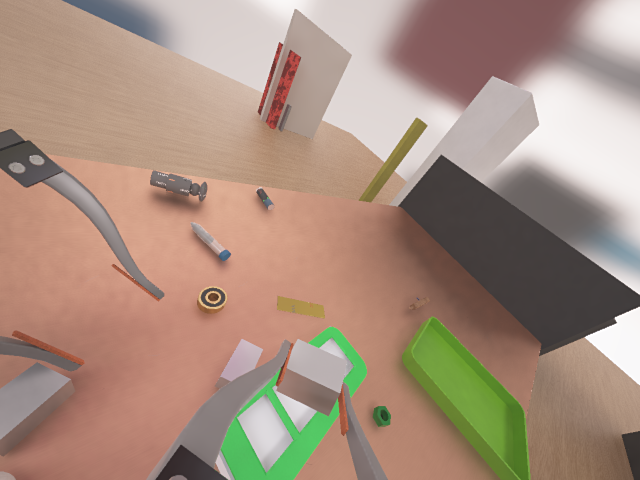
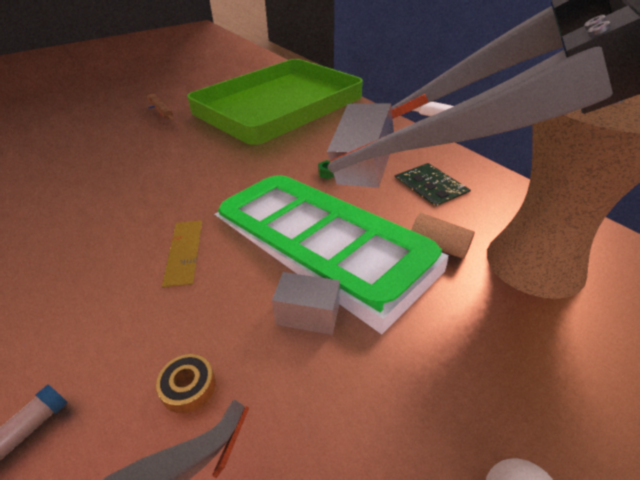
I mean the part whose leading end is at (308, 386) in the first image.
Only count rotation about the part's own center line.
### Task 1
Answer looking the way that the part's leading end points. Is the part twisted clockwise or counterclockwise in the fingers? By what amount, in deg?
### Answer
1° clockwise
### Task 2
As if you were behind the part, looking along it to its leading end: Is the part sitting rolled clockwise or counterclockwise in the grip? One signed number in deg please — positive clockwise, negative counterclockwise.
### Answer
1
